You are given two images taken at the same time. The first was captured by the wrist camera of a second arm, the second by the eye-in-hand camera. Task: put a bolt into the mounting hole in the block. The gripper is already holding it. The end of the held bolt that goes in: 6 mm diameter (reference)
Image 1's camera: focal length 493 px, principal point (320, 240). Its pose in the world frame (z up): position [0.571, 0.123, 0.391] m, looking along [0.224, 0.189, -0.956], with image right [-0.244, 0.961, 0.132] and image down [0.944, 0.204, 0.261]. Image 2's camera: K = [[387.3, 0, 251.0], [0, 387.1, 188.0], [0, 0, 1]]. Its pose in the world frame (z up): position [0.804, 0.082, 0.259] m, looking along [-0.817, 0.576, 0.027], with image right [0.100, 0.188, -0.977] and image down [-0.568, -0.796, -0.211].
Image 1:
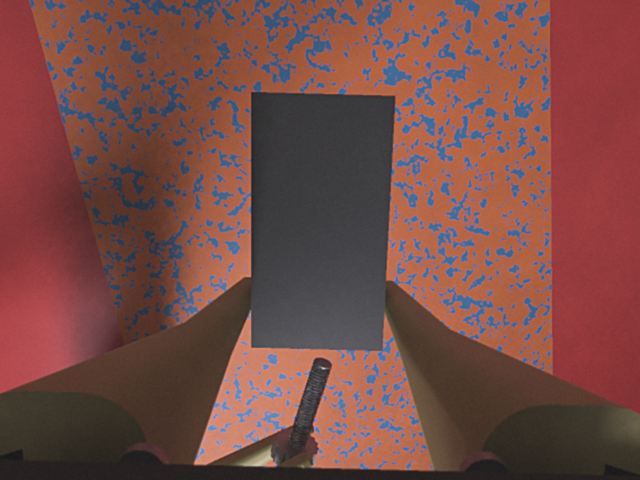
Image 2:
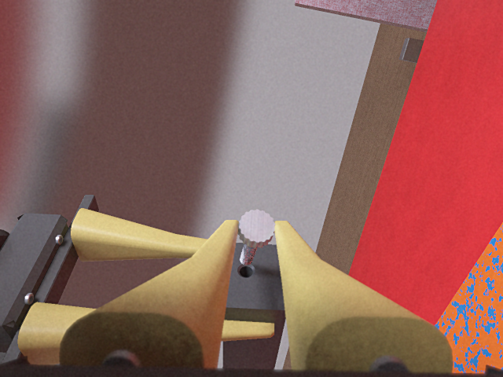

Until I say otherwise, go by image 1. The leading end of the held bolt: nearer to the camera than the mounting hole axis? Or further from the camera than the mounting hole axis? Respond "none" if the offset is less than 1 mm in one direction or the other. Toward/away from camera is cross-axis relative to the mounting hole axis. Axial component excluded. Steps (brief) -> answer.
Image 1: leading end at (323, 362), mounting hole at (322, 337)
Image 2: leading end at (246, 259), mounting hole at (246, 270)
Let g be the gap along the axis, d the offset away from image 1's camera, and s the offset to the right in image 1
s ≈ 0.5 mm
In image 1 it looks 7.4 mm out along the axis: 0.93 g - 0.37 d = 7.4
In image 2 it looks -0.4 mm across the axis (right is positive): 1.0 d - 0.04 s = -0.4
Solving: g = 7.8 mm, d = -0.4 mm
Answer: none

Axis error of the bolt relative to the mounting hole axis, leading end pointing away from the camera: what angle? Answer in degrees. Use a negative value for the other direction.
-5

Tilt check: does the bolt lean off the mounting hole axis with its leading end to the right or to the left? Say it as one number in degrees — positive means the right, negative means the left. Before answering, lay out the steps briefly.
Leading end at (323, 362)
30 mm back along its center line: (296, 444)
If it were straight, that would be at (320, 453)
The difference has a component of 24.6 px to the left
At about 3.19 px/mm, that's 24.6 / 3.19 = 7.7 mm
Its rear end leans asin(7.7 / 30) = 15° that way, so its leading end points to the right
Answer: 15

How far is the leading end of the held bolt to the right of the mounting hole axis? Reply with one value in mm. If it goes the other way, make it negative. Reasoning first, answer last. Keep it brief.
Leading end at (323, 362), mounting hole at (322, 337)
Gap along the axis ≈ 7.8 mm
Pushed straight in, it lands at (323, 337)
Its miss has a component of 1.8 px to the right
Scale that way ≈ 3.36 px/mm
Offset = 1.8 / 3.36 = 0.5 mm
Answer: 0.5
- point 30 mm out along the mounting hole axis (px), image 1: (319, 429)
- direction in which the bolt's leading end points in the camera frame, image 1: [0.28, -0.92, -0.26]
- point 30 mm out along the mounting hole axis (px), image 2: (249, 228)
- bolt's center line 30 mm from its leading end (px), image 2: (255, 231)
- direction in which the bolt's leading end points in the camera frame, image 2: [-0.13, 0.53, 0.84]
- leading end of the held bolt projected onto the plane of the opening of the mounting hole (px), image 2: (245, 269)

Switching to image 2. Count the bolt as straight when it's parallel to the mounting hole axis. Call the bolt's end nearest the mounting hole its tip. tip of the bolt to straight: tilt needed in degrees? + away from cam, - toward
-15°
